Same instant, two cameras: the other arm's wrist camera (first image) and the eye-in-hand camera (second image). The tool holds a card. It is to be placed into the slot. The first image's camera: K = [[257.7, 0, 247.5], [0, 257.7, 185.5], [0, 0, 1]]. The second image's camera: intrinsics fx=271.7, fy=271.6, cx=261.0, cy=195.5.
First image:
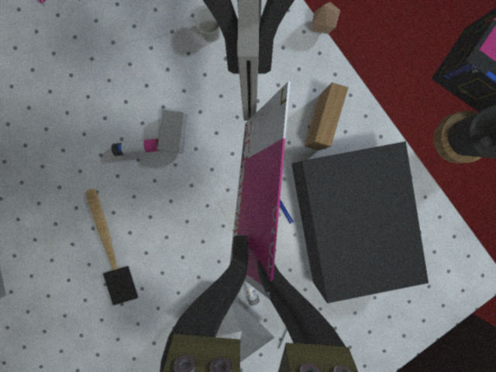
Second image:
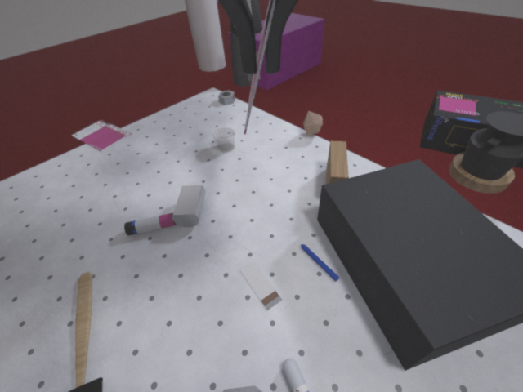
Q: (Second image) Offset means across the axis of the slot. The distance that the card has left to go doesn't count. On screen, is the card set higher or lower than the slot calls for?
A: lower
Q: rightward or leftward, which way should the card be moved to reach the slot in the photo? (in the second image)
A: leftward
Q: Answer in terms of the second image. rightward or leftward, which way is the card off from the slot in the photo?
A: rightward
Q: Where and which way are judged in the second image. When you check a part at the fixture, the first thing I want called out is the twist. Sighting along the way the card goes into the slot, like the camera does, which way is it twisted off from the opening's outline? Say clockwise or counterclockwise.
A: clockwise
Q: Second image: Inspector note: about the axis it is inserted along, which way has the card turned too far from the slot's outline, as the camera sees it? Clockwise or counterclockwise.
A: clockwise
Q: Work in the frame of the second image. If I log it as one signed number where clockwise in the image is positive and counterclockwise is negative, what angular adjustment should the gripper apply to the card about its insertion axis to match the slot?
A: -21°
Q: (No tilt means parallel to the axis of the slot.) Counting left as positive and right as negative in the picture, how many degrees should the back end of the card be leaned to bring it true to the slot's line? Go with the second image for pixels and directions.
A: -5°
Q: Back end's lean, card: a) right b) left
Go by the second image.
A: b
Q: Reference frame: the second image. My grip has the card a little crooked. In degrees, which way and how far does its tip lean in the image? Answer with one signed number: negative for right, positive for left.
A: -5°
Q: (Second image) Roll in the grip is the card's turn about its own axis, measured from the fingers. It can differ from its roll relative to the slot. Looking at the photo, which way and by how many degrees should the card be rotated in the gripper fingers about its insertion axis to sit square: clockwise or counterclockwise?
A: counterclockwise, 15°
